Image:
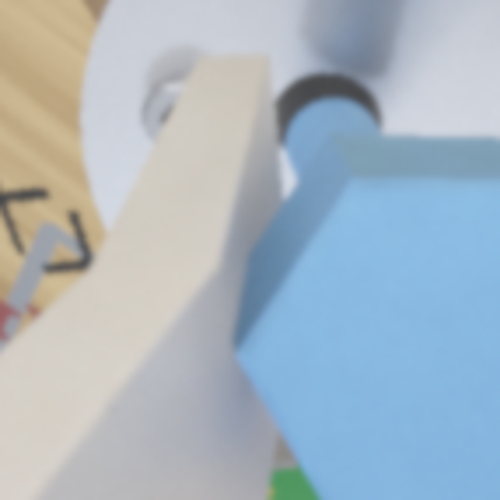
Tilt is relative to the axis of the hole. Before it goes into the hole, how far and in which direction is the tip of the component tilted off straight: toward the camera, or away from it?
17° away from the camera
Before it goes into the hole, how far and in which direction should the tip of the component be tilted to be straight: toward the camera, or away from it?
17° toward the camera
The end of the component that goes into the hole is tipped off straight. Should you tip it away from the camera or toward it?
toward
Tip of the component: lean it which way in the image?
Right
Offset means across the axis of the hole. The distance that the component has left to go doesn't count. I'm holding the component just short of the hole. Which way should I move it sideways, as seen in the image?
Left.
